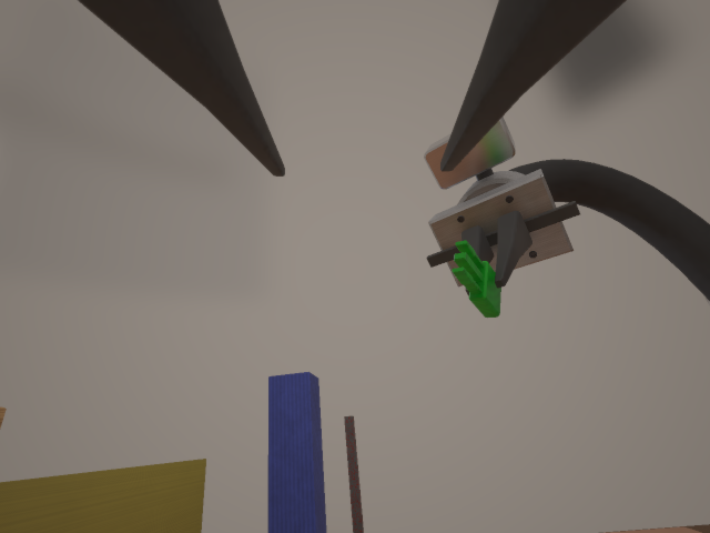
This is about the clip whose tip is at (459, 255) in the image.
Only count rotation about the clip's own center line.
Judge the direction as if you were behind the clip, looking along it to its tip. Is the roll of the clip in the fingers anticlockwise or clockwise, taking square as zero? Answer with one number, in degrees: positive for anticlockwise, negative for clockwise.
13.2
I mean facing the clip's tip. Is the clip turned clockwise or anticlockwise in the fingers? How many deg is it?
13.2 degrees clockwise
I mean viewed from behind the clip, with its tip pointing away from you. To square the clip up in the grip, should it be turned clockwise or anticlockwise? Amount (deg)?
13.2 degrees clockwise
